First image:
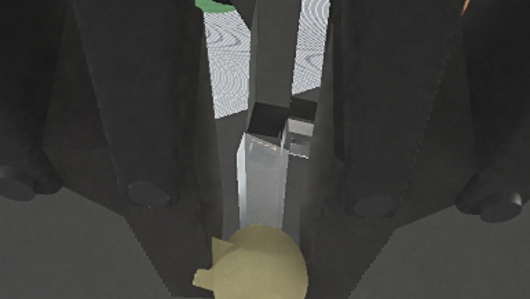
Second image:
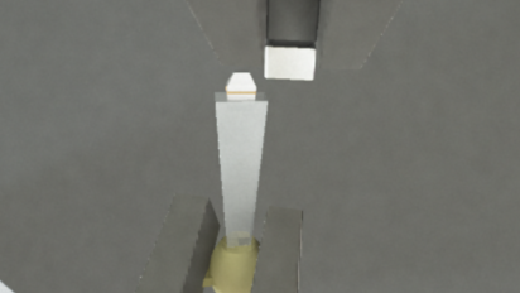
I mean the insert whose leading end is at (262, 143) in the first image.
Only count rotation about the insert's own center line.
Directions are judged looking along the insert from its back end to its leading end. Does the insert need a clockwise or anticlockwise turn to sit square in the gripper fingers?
anticlockwise

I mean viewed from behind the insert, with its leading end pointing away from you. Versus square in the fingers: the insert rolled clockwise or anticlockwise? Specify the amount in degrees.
18.9° clockwise

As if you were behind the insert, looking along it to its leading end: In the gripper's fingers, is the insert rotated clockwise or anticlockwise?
clockwise
